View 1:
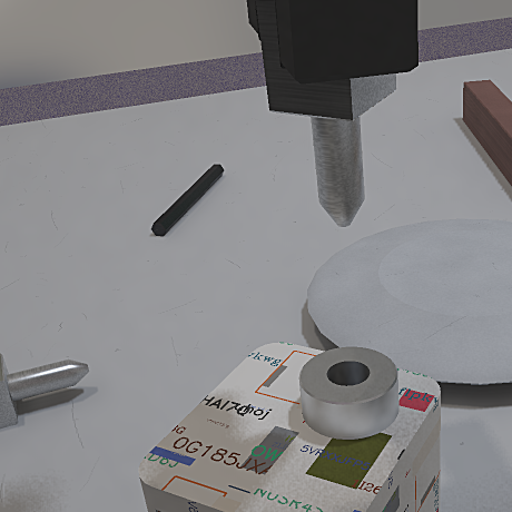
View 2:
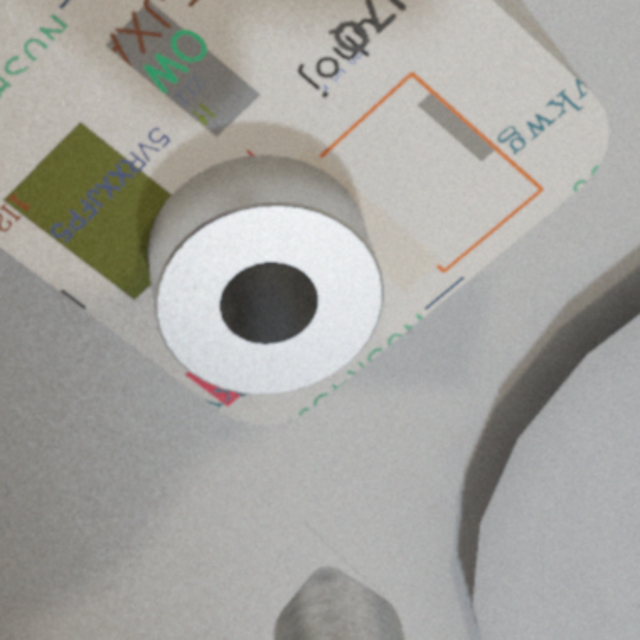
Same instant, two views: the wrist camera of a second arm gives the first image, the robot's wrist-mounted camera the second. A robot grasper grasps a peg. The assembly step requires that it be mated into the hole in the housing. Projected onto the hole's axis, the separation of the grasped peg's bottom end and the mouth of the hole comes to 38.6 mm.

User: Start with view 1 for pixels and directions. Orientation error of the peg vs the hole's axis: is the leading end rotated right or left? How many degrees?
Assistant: Right, 1°

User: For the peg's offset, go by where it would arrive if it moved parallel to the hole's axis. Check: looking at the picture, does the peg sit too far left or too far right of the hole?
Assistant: Too far right

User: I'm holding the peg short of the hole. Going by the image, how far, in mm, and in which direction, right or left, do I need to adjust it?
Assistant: 1.1 mm, left

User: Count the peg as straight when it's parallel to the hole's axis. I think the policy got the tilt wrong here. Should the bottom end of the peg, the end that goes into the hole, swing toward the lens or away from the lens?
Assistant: toward

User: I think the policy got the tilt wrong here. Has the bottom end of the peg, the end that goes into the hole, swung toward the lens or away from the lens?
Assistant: away
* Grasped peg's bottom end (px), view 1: (343, 224)
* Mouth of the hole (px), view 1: (348, 373)
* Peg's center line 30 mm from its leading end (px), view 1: (332, 85)
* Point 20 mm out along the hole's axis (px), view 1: (343, 300)
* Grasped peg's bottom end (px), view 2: (327, 580)
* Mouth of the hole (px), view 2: (268, 303)
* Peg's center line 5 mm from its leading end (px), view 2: (335, 625)
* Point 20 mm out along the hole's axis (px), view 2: (296, 424)
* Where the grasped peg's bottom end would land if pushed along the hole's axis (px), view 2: (268, 313)
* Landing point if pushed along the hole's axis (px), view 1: (353, 372)
